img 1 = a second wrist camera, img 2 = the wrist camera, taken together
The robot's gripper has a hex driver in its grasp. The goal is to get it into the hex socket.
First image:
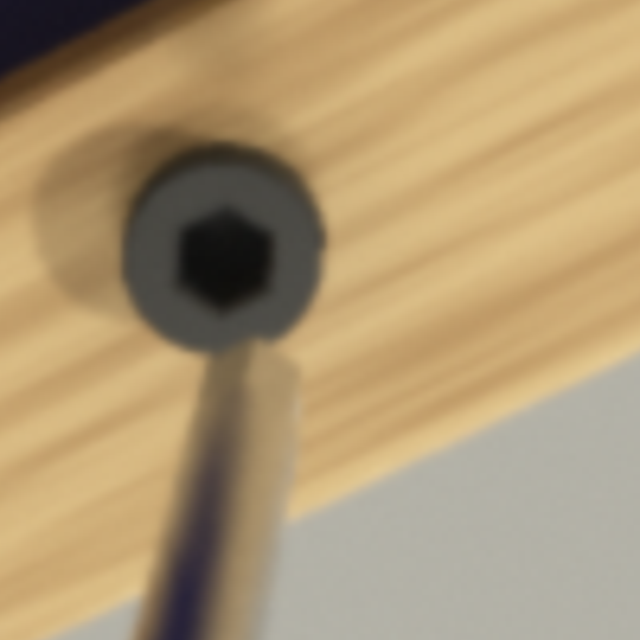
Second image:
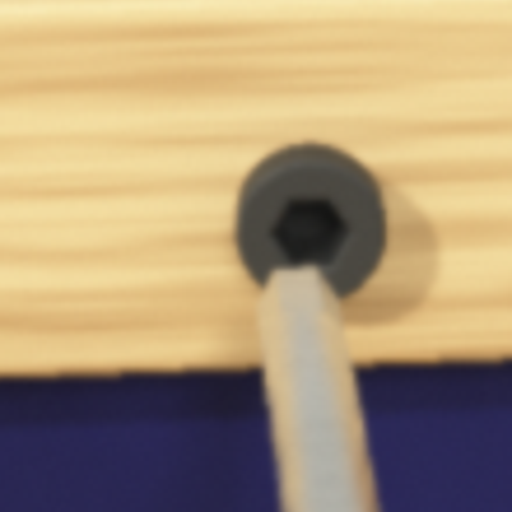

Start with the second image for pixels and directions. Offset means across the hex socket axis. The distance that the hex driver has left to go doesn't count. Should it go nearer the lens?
No

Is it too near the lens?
Yes

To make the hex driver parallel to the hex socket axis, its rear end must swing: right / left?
left

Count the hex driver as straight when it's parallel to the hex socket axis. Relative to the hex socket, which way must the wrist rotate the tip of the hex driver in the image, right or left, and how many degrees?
Right, 3 degrees

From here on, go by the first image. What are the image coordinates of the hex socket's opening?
(221, 260)

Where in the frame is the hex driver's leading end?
(253, 387)

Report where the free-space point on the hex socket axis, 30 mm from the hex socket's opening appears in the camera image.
(206, 389)

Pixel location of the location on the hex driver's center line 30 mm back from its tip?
(216, 558)

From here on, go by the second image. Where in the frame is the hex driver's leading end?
(297, 301)

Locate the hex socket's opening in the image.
(311, 235)

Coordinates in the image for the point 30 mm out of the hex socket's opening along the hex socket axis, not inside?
(317, 371)

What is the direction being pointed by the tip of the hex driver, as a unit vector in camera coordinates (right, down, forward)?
[-0.11, -0.53, 0.84]

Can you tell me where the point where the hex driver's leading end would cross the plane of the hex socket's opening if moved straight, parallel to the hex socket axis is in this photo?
(293, 203)

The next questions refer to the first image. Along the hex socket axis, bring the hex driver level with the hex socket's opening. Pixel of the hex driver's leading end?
(261, 290)
